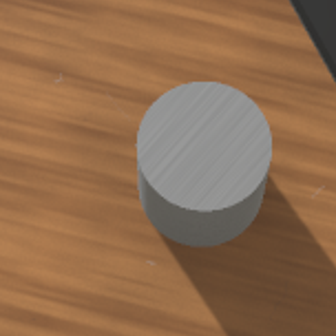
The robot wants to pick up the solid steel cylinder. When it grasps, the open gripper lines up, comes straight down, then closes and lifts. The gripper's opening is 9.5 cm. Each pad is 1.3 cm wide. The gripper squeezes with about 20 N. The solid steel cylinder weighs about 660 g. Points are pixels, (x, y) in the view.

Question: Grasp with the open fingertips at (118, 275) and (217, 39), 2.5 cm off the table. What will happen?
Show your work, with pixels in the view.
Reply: Way in: clear.
The fingers overlap it by 2.5 cm from their tips.
Width at the pads: 4.4 cm
Once gripped, the pads press on it about 15° from head-on.
Weight: about 660 g
Center of mass: (202, 166), 1.3 cm horizontally from the middle of where it's gripped
The pads can hold that.
Answer: It's held firmly, and lifts cleanly.
